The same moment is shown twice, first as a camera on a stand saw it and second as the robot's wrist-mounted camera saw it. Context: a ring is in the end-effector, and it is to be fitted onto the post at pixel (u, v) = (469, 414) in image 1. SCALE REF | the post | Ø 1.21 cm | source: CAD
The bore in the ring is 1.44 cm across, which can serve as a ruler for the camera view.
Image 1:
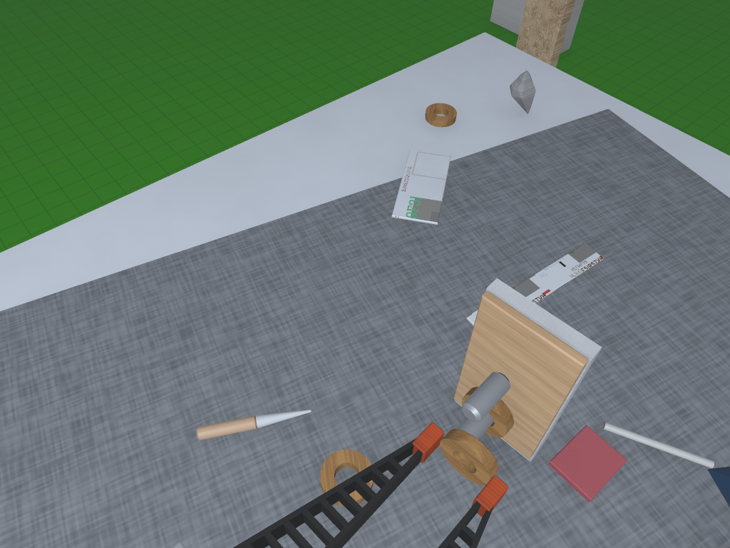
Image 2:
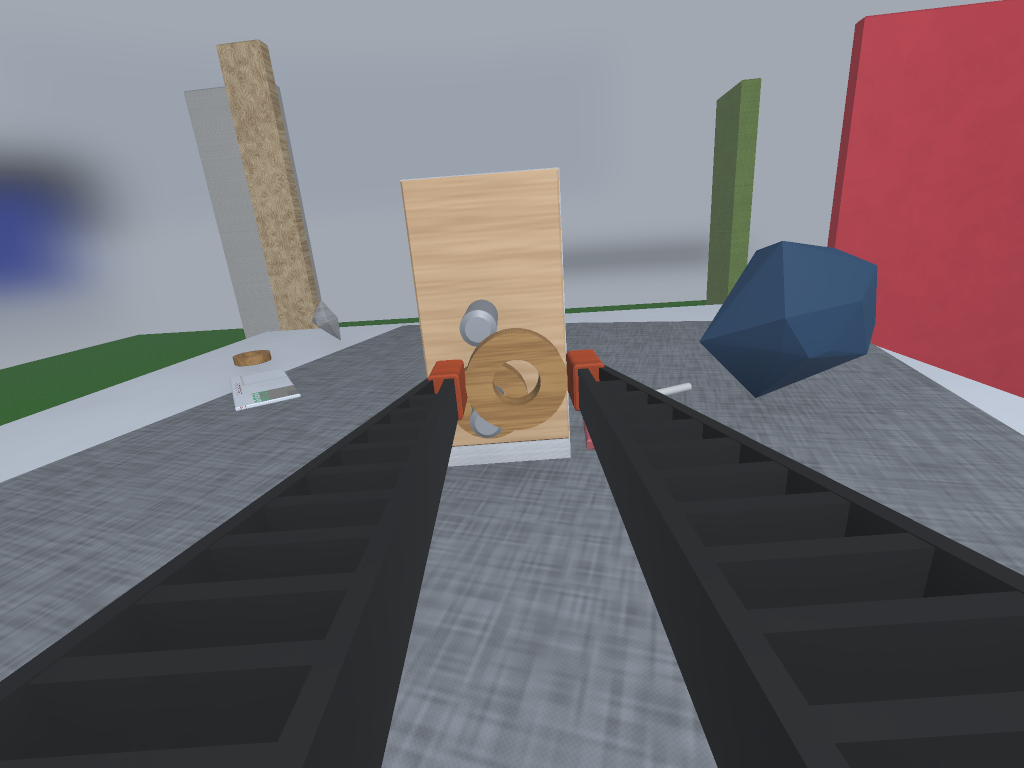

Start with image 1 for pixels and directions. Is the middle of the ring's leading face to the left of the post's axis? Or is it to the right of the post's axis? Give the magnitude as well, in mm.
13 mm right

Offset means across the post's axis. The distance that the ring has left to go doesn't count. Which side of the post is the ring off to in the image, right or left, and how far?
Right, 13 mm

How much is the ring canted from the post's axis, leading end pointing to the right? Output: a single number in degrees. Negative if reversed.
-1

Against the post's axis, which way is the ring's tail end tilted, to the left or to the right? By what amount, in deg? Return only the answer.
1 deg right

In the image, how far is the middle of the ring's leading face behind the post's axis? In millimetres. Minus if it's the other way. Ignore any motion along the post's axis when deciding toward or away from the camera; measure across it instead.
12

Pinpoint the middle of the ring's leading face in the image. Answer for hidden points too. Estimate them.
[472, 451]

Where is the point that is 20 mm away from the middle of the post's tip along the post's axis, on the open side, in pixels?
[444, 442]

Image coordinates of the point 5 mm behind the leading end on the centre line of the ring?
[467, 458]

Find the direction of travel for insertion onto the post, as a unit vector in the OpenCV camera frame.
[0.70, -0.54, 0.47]

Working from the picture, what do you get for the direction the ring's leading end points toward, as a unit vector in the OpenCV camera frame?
[0.68, -0.56, 0.48]

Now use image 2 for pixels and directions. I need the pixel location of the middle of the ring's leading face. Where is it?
[515, 375]

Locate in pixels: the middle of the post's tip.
[477, 329]

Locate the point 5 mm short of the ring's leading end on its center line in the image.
[516, 380]

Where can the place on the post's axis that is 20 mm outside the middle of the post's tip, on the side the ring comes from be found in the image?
[473, 343]

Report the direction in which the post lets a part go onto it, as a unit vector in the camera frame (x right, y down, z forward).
[-0.01, -0.31, 0.95]

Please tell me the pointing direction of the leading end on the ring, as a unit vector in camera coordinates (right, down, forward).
[-0.04, -0.31, 0.95]

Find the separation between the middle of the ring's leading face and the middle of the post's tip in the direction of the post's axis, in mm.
8

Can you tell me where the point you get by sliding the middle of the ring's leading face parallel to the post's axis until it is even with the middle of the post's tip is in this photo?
[515, 369]

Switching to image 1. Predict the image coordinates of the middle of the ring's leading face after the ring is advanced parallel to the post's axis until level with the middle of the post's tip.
[482, 441]
